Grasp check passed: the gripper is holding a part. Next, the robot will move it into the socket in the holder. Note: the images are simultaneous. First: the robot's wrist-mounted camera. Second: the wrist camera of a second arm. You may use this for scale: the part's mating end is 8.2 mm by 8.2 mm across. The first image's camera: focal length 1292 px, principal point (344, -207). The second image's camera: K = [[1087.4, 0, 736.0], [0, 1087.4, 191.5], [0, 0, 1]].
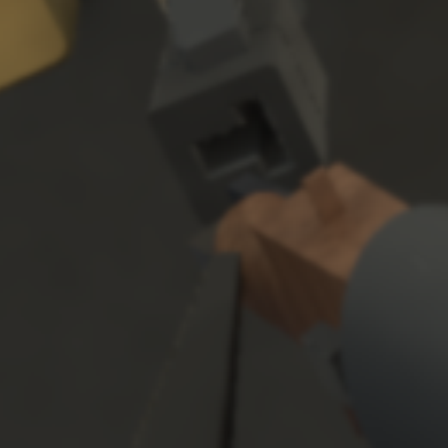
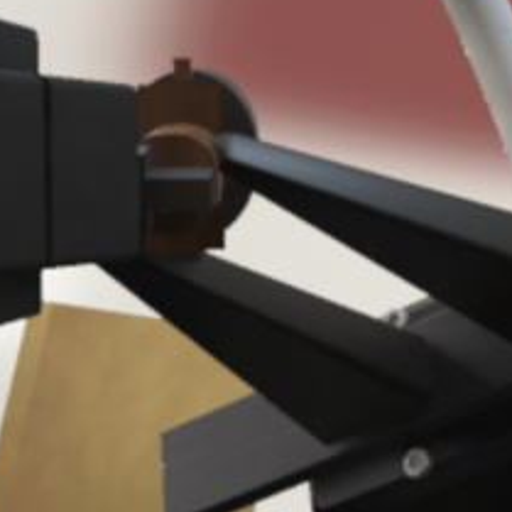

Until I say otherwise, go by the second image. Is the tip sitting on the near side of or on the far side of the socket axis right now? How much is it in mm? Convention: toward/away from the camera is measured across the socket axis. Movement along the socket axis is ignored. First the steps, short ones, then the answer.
The second image: tip at (164, 194), socket at (58, 172)
The first image: tip at (229, 231), socket at (238, 146)
Let g be the gap along the axis, d the offset away from the second image's camera, and s the offset downward in the second image
s ≈ 2.2 mm
In the second image it looks 8.6 mm out along the axis: 0.64 g - 0.77 d + 0.01 s = 8.6
In the first image it looks 0.0 mm across the axis (right is positive): 0.88 d + 0.48 s = 0.0
Solving: g = 12.0 mm, d = -1.2 mm
Answer: Near side, 1.2 mm
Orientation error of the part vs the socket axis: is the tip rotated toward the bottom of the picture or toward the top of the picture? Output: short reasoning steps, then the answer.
Tip at (164, 194)
50 mm back along its center line: (194, 151)
If it were straight, that would be at (394, 187)
The difference has a component of 38.7 px toward the top of the picture
At about 7.14 px/mm, that's 38.7 / 7.14 = 5.4 mm
Its rear end leans asin(5.4 / 50) = 6° that way, so its tip points toward the bottom of the picture
Answer: Down
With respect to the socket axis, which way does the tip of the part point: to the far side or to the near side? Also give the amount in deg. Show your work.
Tip at (164, 194)
50 mm back along its center line: (194, 151)
If it were straight, that would be at (394, 187)
The difference has a component of 171.2 px to the far side
At about 6.69 px/mm, that's 171.2 / 6.69 = 25.6 mm
Its rear end leans asin(25.6 / 50) = 31° that way, so its tip points to the near side
Answer: Near side, 31°
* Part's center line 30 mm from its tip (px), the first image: (375, 314)
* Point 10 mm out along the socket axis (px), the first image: (232, 197)
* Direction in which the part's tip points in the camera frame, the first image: [-0.45, 0.09, 0.89]
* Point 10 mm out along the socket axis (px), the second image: (138, 172)
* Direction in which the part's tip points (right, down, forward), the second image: [0.40, 0.12, -0.91]
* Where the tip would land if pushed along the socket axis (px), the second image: (71, 197)
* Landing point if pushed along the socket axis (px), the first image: (236, 167)
